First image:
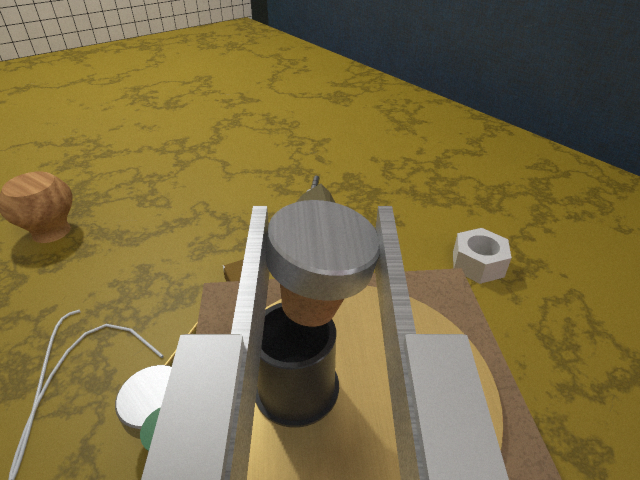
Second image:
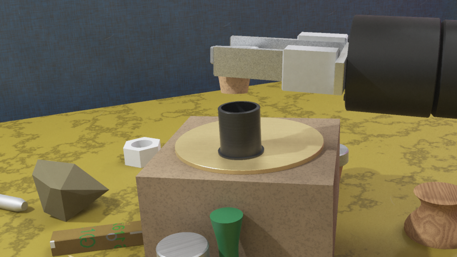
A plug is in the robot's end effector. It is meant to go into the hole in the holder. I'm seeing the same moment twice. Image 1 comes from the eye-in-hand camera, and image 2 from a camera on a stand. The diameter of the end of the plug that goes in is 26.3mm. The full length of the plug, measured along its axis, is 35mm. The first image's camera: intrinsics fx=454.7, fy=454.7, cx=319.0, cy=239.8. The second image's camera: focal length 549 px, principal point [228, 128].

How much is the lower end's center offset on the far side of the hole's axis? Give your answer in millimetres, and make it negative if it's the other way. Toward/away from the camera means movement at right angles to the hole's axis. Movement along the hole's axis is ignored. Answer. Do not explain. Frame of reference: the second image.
7
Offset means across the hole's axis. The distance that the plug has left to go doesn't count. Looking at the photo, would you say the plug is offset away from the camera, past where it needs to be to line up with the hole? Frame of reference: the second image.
Yes
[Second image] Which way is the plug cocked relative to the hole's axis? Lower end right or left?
left
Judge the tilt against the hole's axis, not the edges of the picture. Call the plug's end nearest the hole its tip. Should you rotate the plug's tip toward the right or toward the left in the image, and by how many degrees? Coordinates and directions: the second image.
Toward the right, 3°
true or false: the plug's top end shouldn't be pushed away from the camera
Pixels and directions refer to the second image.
true
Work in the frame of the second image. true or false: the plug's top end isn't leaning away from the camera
false
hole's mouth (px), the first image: [293, 331]
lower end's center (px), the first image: [309, 304]
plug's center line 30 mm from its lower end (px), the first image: [323, 243]
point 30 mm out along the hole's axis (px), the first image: [289, 273]
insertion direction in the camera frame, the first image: [0.00, 0.77, 0.64]
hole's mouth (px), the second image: [238, 106]
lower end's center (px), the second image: [234, 92]
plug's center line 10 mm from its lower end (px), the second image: [234, 79]
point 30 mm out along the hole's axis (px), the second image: [236, 68]
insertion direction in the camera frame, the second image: [0.05, 0.94, 0.33]
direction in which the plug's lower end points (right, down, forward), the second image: [-0.01, 0.98, 0.18]
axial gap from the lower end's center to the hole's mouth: 10 mm
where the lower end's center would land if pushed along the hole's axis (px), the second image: [234, 104]
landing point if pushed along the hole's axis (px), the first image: [309, 321]
